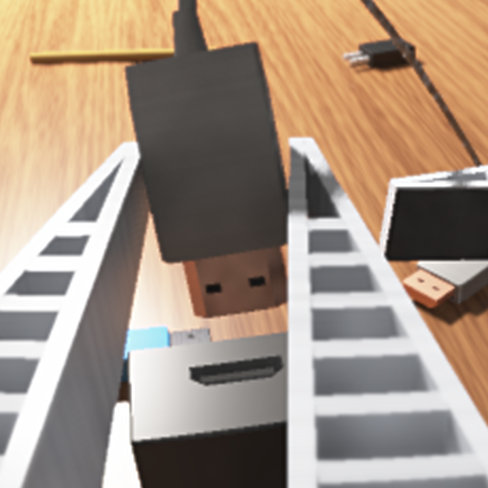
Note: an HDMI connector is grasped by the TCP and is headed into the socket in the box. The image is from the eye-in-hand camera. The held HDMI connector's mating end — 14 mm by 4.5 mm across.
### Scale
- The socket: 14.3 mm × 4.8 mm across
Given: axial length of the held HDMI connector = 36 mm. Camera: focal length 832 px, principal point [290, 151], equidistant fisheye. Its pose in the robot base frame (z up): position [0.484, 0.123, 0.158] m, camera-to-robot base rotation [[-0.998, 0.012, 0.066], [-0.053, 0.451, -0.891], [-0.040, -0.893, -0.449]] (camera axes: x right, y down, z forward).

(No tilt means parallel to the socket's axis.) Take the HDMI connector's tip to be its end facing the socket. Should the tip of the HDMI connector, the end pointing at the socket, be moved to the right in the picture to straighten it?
No
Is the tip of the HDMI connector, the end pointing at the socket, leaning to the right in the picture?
Yes
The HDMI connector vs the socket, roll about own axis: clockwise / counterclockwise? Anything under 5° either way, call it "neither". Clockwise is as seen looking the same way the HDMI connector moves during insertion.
clockwise
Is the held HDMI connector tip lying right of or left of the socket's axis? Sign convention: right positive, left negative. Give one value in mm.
1.7
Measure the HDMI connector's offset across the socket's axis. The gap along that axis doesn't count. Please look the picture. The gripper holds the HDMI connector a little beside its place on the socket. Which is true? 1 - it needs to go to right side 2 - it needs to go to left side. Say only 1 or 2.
2
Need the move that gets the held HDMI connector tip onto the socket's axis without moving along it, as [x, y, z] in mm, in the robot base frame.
[1.8, -0.5, 0.0]
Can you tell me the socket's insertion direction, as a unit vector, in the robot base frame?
[0.00, 0.00, -1.00]
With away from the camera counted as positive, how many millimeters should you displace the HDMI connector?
0.8 mm
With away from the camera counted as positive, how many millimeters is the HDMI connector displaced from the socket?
-0.8 mm
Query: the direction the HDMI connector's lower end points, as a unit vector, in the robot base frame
[-0.16, 0.31, -0.94]
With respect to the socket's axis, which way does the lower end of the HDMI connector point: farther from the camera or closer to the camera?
closer
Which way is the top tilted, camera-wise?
Away from the camera.
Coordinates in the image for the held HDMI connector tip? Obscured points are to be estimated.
[242, 308]
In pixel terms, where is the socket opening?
[237, 371]
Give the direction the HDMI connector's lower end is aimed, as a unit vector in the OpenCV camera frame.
[0.18, 0.97, 0.13]
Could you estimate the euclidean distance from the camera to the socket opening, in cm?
12.7 cm
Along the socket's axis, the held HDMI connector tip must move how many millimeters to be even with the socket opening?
12.4 mm
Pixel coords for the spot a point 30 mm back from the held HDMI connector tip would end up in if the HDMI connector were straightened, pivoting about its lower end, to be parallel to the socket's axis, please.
[226, 114]
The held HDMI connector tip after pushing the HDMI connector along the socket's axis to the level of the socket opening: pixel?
[248, 373]
